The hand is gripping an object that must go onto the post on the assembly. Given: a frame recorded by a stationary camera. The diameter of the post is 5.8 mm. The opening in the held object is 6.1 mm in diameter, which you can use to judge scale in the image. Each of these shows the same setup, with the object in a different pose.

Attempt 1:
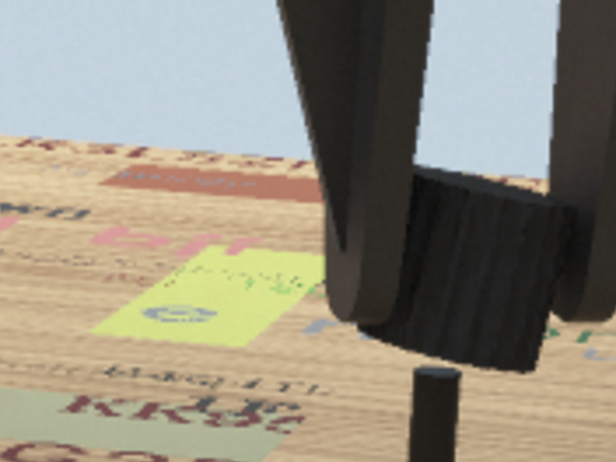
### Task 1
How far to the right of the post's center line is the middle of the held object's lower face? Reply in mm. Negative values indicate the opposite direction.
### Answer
1

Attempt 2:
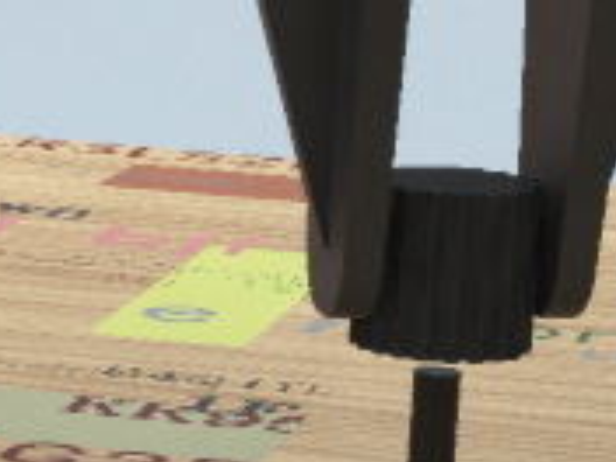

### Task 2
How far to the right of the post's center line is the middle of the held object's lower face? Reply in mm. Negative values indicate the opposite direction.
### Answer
0

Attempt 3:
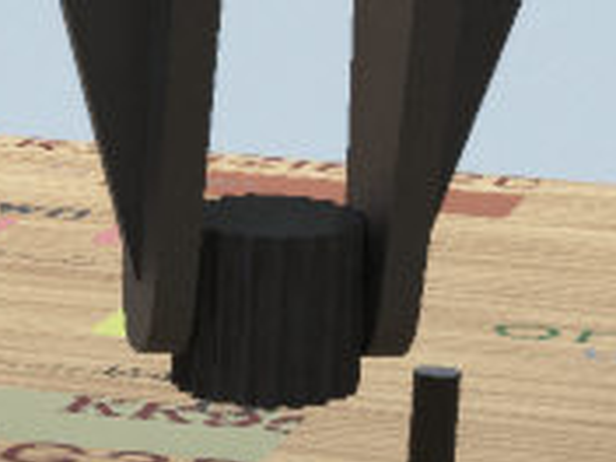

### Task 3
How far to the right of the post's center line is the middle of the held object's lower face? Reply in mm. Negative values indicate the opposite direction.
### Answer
-20

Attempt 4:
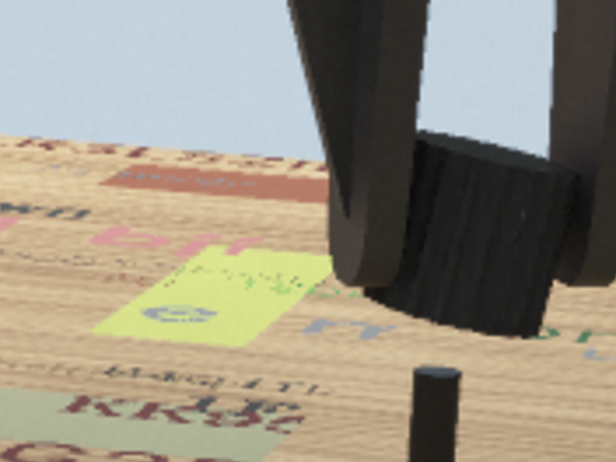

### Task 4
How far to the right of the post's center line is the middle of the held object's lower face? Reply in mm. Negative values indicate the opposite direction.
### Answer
1

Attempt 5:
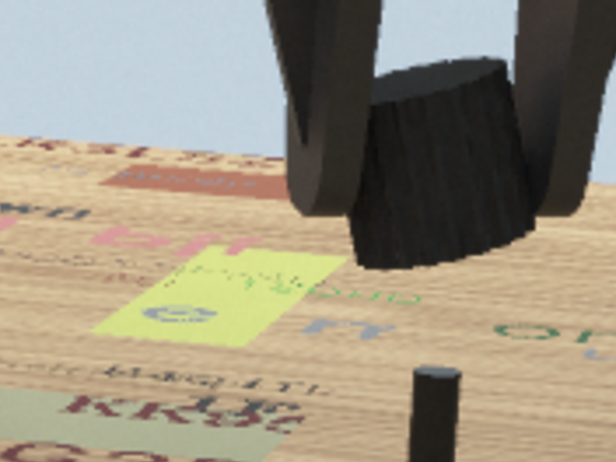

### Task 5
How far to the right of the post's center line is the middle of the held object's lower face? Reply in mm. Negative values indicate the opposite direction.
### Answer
0

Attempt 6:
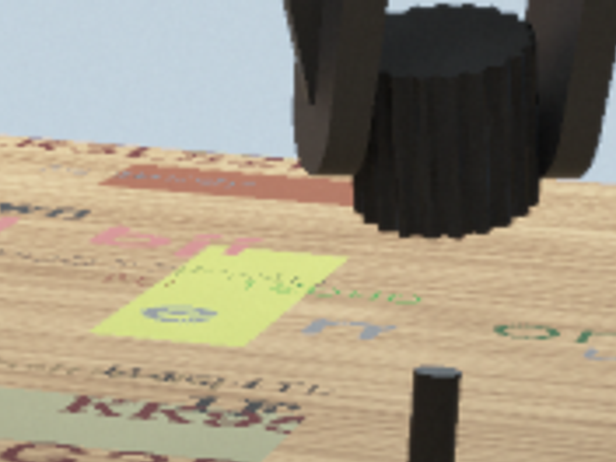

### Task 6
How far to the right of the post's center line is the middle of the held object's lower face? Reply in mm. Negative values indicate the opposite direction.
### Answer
0

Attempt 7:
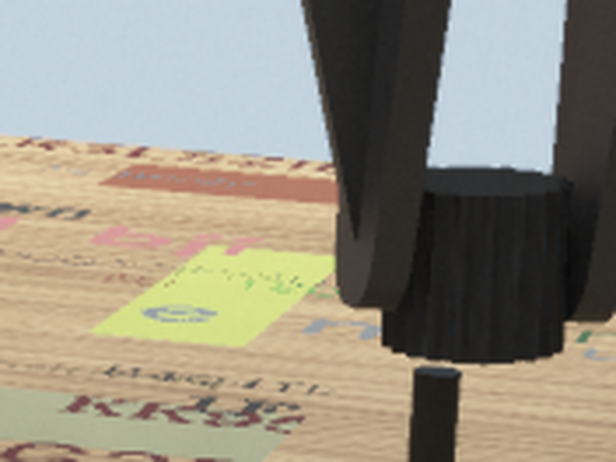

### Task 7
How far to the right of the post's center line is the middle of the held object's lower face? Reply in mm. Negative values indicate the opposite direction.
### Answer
4

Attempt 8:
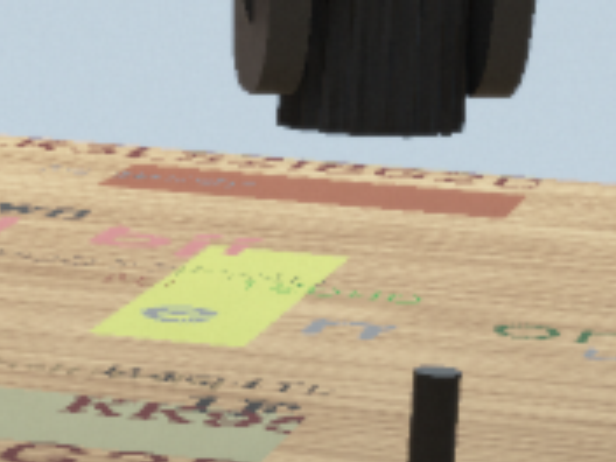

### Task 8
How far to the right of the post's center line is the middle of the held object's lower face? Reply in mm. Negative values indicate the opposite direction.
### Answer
-10
